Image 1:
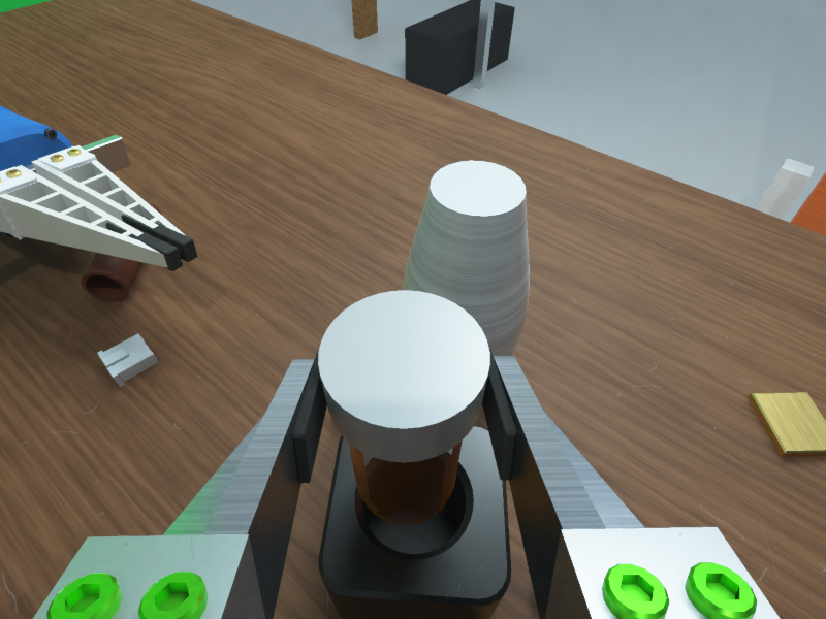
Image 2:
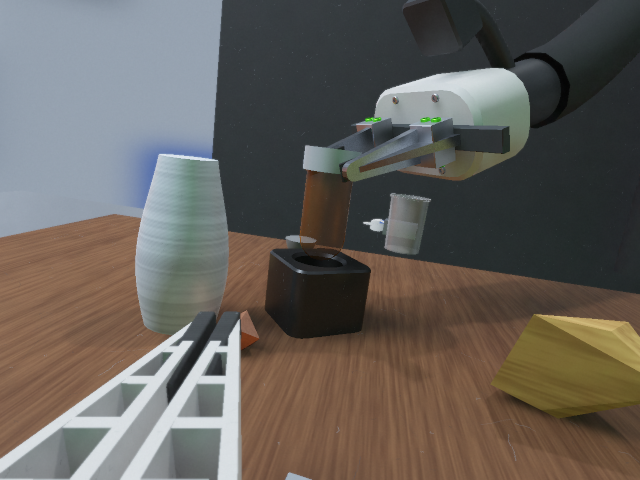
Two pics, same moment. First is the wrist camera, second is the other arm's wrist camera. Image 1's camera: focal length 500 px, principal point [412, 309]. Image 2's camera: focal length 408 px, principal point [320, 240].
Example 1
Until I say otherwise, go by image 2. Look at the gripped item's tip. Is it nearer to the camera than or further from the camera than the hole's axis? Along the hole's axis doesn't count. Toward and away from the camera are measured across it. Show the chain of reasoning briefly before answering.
Image 2: bottom at [319, 259], hole at [319, 259]
Image 1: bottom at [405, 489], hole at [414, 495]
Let g be the gap along the axis, d the offset away from image 2's camera, and s the offset to the right in image 2
s ≈ 0.0 mm
In image 2 it looks 0.0 mm out along the axis: 0.97 g + 0.26 d = 0.0
In image 1 it looks -2.3 mm across the axis (right is positive): 0.85 d - 0.52 s = -2.3
Solving: g = 0.7 mm, d = -2.7 mm
Answer: nearer

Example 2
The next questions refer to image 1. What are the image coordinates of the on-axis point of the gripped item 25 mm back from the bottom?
[405, 448]

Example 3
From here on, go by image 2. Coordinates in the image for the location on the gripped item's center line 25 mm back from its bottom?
[324, 217]

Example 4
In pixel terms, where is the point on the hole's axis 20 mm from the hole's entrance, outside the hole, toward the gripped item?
[323, 226]

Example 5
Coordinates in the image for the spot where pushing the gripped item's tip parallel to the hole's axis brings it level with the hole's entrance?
[319, 260]

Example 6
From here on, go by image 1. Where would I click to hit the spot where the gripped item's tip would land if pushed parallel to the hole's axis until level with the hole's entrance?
[405, 490]

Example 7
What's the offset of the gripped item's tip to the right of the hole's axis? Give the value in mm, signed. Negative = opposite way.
-2.3

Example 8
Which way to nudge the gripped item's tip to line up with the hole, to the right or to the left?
right
